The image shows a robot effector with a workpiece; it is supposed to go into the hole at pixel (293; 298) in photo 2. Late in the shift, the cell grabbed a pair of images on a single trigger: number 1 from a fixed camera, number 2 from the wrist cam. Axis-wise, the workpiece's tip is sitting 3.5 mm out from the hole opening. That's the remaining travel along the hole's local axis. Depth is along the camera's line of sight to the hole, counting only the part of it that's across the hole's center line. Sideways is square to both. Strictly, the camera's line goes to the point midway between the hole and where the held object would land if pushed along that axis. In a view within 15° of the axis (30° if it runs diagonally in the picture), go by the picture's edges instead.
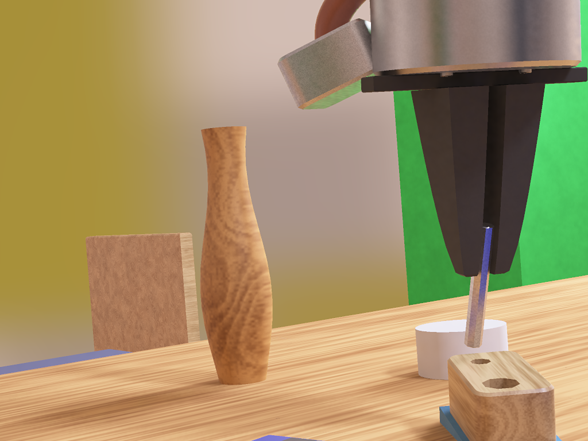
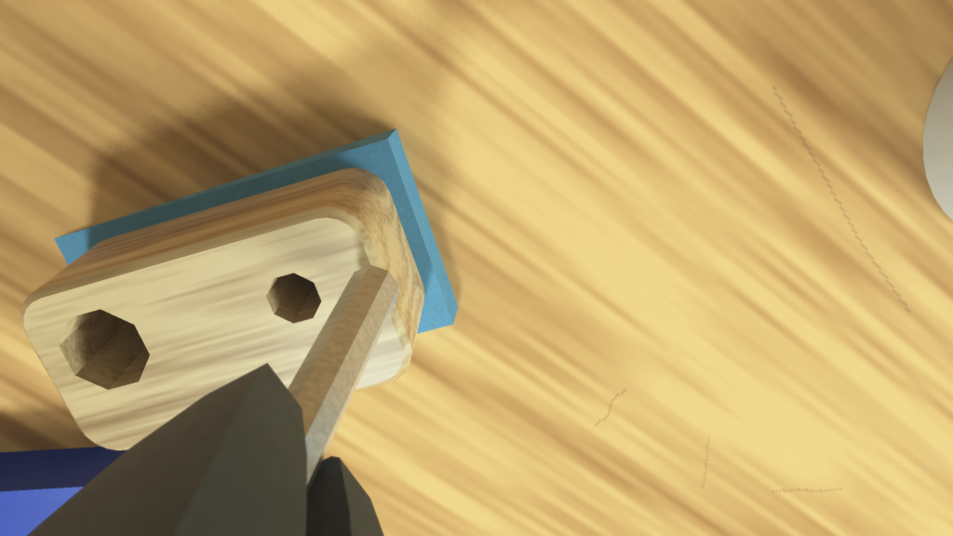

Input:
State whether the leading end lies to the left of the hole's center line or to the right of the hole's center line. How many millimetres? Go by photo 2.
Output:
Right, 9.9 mm
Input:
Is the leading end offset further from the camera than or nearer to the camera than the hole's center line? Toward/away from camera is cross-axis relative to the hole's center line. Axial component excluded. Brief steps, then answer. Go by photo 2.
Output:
Photo 2: leading end at [375, 285], hole at [293, 298]
Photo 1: leading end at [472, 344], hole at [480, 361]
Let g be the gap along the axis, d the offset away from photo 2's camera, and s the offset to the right in photo 2
s ≈ 9.9 mm
In photo 2 it looks -7.3 mm out along the axis: 0.48 g + 0.88 d - 0.07 s = -7.3
In photo 1 it looks 7.0 mm out along the axis: 0.96 g - 0.14 d + 0.23 s = 7.0
Solving: g = 3.5 mm, d = -9.4 mm
Final answer: Nearer
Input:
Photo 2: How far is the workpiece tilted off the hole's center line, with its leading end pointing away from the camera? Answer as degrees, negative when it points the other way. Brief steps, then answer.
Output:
If it were straight, the workpiece would be seen about 25° from end-on
It's seen about 36° from end-on
Its rear end leans 36 - 25 = 11° further from the camera, so its leading end points nearer to the camera
Final answer: -11
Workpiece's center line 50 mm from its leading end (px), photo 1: [484, 231]
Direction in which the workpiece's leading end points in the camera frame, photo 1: [-0.05, 0.96, 0.29]
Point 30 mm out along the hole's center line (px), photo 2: [230, 405]
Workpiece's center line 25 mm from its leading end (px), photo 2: [318, 397]
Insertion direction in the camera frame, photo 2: [0.04, -0.38, 0.92]
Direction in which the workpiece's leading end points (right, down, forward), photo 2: [0.17, -0.51, 0.84]
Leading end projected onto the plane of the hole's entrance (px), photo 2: [379, 276]
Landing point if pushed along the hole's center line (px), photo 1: [473, 353]
